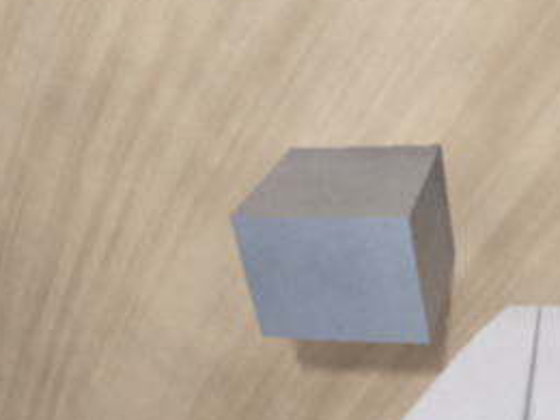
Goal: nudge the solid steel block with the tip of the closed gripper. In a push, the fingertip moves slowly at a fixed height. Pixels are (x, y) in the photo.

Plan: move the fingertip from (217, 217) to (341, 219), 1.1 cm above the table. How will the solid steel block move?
It slides along with almost no turn.

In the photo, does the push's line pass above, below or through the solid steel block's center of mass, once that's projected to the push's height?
Through it

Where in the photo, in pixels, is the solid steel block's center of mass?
(352, 239)

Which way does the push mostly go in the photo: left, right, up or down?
right
